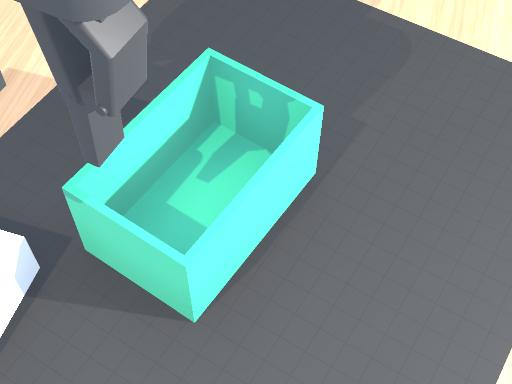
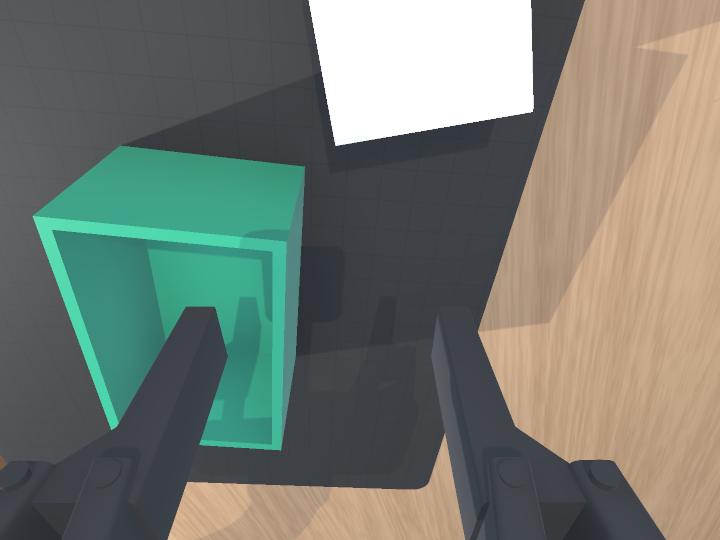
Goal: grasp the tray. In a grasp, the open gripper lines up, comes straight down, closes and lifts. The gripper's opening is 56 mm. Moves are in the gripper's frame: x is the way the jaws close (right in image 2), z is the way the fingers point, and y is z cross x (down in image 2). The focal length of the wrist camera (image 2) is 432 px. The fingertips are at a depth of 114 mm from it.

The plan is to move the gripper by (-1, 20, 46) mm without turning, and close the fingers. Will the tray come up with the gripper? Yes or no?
Yes

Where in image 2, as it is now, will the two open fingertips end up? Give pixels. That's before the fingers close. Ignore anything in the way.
(261, 284) and (410, 284)

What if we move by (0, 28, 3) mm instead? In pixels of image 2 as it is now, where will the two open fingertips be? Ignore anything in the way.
(241, 391) and (423, 391)

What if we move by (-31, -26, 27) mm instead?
(116, 196) and (317, 196)

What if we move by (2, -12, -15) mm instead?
(204, 344) and (459, 344)

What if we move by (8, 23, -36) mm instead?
(234, 517) and (480, 517)
